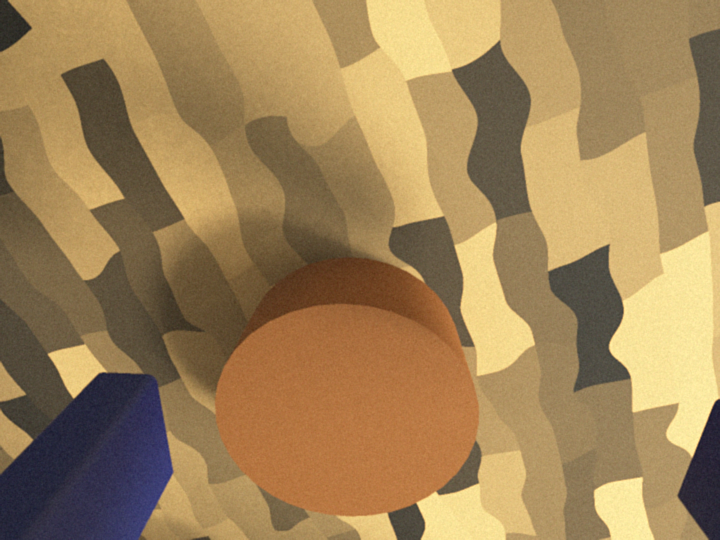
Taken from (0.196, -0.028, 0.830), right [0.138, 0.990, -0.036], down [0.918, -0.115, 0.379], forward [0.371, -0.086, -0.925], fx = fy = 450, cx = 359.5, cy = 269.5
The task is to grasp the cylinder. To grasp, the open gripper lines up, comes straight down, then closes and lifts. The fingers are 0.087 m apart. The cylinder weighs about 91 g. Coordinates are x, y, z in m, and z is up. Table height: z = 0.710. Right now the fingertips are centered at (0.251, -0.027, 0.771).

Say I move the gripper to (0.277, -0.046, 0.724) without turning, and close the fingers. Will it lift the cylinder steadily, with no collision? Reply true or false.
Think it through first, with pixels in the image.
Open fingertips: (200, 391) and (502, 403)
Their height above the table: 0.014 m
Way in: clear.
The fingers overlap it by 0.015 m from their tips.
Width at the pads: 0.065 m
Once gripped, the pads press on it head-on.
Weight: about 91 g
Center of mass: (349, 385), 0.005 m horizontally from the middle of where it's gripped
The pads can hold that.
Answer: true
